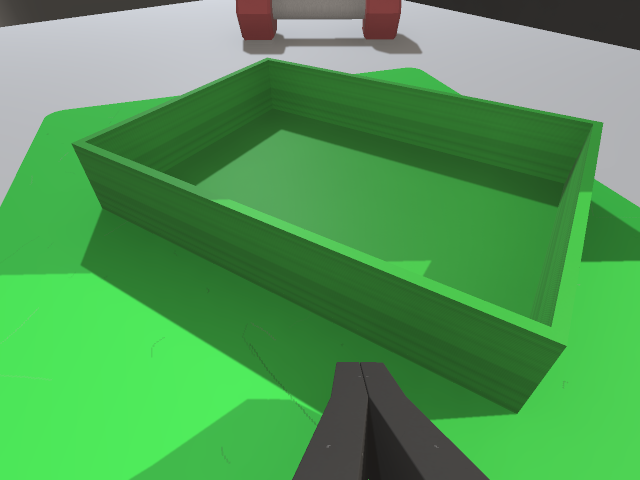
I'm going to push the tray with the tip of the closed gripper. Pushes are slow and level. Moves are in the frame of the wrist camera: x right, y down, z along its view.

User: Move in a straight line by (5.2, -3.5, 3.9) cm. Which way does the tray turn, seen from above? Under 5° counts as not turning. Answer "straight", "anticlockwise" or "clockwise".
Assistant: anticlockwise

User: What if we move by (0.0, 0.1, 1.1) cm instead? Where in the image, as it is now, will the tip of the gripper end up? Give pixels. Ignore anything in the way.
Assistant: (356, 384)

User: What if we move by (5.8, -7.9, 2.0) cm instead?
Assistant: (524, 142)
